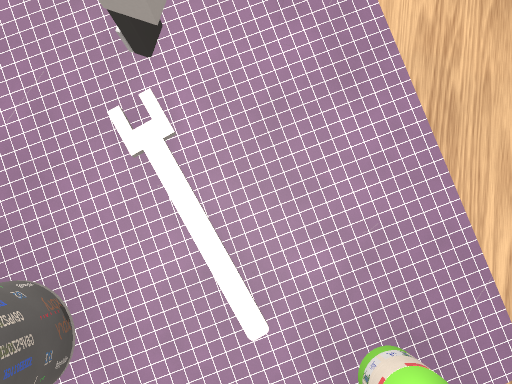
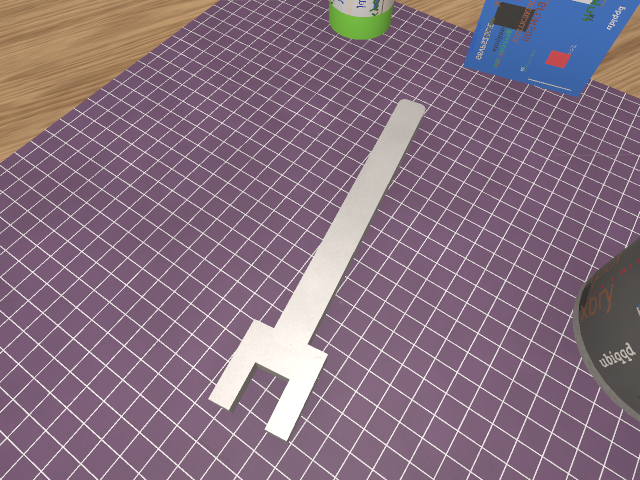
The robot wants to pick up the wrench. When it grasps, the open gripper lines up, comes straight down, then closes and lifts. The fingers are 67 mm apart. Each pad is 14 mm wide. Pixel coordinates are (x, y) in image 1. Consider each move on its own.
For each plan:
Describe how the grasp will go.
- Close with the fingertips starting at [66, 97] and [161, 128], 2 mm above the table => A finger hits the wrench on the way in.
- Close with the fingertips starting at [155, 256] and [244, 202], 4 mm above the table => It's held firmly, and lifts cleanly.
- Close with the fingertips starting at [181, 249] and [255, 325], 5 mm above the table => A finger hits the wrench on the way in.
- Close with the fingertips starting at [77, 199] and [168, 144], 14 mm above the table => The fingers miss it, and close on air.
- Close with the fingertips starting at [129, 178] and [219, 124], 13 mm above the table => The fingers miss it, and close on air.
